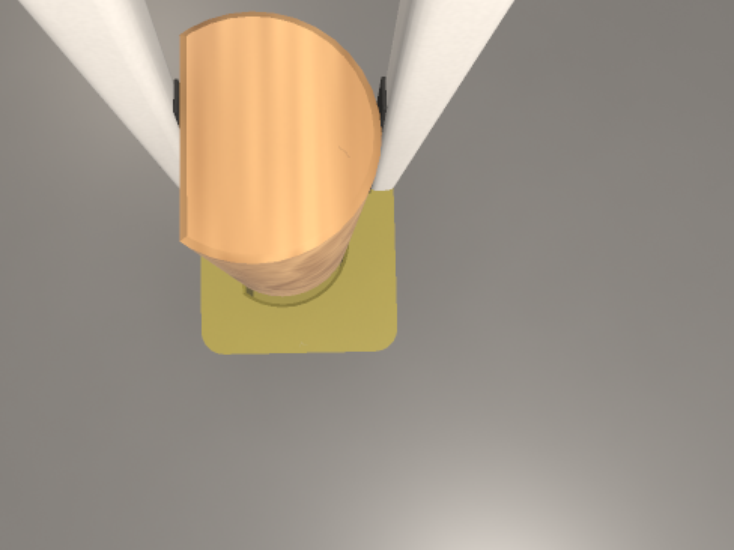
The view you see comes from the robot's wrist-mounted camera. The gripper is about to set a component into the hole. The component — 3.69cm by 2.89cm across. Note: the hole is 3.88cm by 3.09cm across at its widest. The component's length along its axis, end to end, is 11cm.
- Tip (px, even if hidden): (281, 229)
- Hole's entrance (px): (282, 240)
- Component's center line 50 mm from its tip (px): (273, 200)
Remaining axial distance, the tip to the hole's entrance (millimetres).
Unclear when looking along the axis: probably 8 to 35 mm. A look from the side would settle it.
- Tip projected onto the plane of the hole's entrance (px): (285, 240)
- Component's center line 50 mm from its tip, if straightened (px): (273, 200)
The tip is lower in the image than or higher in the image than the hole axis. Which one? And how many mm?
Higher, 0.1 mm
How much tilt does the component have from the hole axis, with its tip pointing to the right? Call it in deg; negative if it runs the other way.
0
